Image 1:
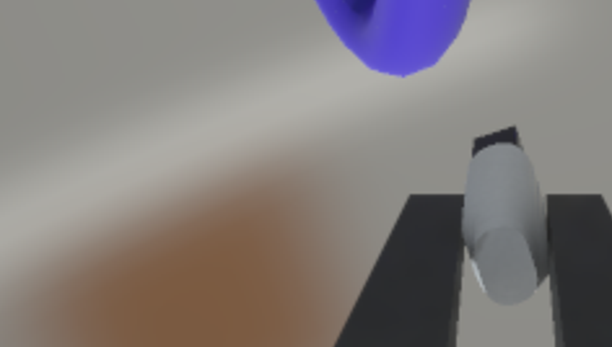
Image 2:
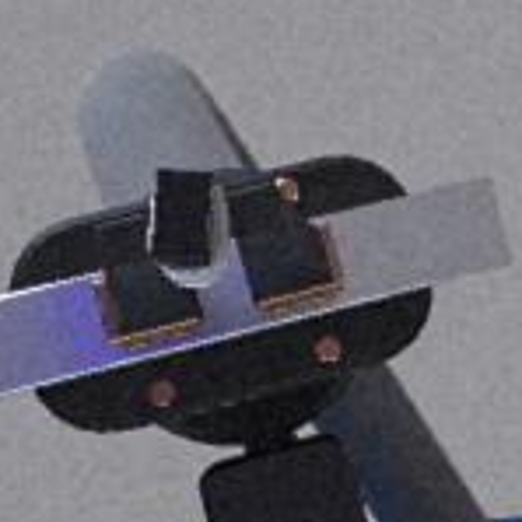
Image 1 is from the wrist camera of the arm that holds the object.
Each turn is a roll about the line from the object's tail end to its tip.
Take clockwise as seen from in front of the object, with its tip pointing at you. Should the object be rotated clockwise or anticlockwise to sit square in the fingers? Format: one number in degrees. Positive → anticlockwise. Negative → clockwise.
+18
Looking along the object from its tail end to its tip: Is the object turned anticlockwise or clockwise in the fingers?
Anticlockwise
